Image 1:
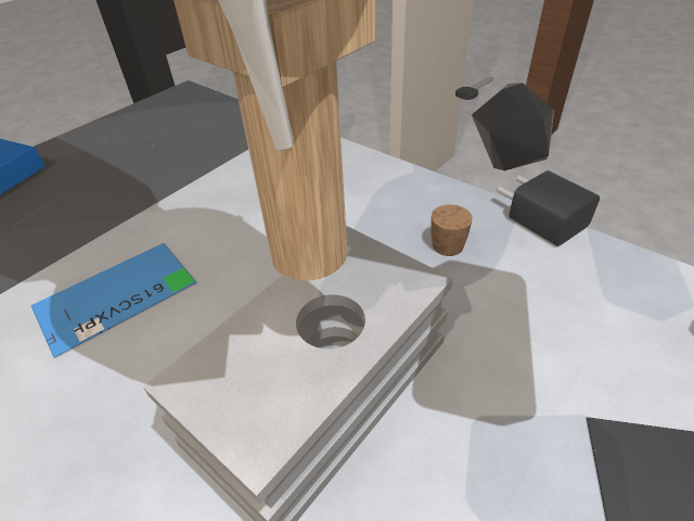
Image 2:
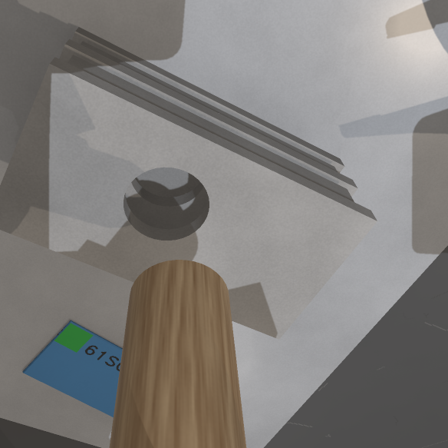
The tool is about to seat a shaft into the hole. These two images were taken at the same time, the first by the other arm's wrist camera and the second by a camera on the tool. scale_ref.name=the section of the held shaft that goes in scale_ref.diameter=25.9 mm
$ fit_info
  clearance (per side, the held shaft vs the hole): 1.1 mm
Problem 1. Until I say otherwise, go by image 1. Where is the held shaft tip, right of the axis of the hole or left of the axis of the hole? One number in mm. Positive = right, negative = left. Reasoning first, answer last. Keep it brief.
Tip at (309, 257), hole at (330, 320)
Gap along the axis ≈ 38.2 mm
Pushed straight in, it lands at (319, 327)
Its miss has a component of 12.2 px left
Scale that way ≈ 2.5 px/mm
Offset = 12.2 / 2.5 = 4.9 mm
So: -4.9
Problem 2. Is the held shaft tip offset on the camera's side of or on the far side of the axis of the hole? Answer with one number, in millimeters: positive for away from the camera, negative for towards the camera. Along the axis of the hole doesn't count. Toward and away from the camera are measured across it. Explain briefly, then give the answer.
Image 1: tip at (309, 257), hole at (330, 320)
Image 2: tip at (179, 294), hole at (166, 205)
Let g be the gap along the axis, d the offset away from image 1's camera, and s the offset to the right in image 1
s ≈ -4.9 mm
In image 1 it looks 22.0 mm out along the axis: 0.64 g + 0.77 d + 0.02 s = 22.0
In image 2 it looks 4.7 mm across the axis (right is positive): -0.92 d - 0.39 s = 4.7
Solving: g = 38.2 mm, d = -3.0 mm
So: -3.0
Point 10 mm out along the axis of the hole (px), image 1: (328, 303)
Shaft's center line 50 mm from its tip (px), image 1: (292, 123)
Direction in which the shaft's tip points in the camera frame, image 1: [0.04, 0.73, 0.69]
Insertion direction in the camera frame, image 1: [0.04, 0.73, 0.69]
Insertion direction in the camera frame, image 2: [-0.01, -0.47, 0.88]
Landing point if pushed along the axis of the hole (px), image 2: (180, 214)
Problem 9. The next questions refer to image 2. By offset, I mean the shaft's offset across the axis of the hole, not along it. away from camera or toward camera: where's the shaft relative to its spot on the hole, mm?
away from camera, 3.4 mm
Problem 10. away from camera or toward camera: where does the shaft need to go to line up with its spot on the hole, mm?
toward camera, 3.4 mm
